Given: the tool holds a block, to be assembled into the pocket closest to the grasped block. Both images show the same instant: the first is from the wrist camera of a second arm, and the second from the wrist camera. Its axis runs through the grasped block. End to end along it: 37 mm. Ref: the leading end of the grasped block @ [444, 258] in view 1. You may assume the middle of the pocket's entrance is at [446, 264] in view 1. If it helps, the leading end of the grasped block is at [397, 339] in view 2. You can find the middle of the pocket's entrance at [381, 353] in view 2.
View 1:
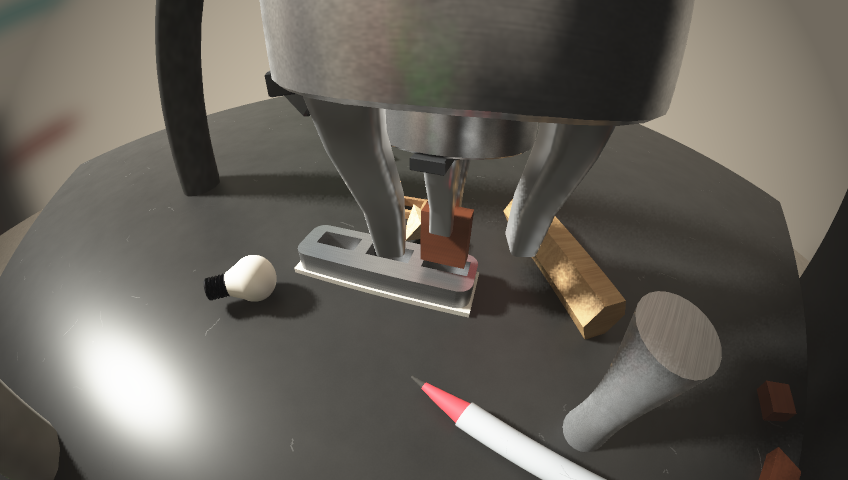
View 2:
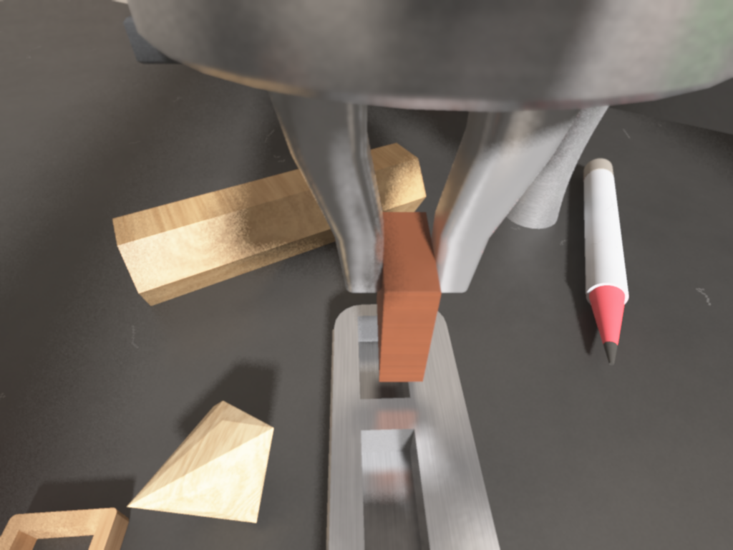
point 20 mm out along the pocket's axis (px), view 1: [448, 240]
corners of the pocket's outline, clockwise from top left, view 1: [426, 253], [470, 262], [467, 276], [420, 266]
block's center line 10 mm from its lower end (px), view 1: [445, 246]
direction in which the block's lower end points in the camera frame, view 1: [-0.02, 0.80, 0.60]
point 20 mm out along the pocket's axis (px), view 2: [383, 312]
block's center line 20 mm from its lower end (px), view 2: [402, 294]
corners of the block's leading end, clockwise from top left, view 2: [376, 303], [413, 303], [422, 381], [379, 381]
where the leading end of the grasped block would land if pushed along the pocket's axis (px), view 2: [396, 355]
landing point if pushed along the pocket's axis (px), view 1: [443, 268]

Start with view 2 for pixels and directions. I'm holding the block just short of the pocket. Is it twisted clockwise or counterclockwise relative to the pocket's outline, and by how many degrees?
Clockwise, 1.9 degrees.

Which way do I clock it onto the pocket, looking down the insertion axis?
Counterclockwise

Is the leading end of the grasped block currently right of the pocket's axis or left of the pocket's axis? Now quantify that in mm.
5 mm right

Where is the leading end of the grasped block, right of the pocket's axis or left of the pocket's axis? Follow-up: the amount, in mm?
5 mm right

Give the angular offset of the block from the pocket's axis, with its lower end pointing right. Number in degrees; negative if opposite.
-0.3

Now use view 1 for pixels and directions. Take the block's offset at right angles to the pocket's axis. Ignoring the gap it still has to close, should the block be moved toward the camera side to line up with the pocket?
No
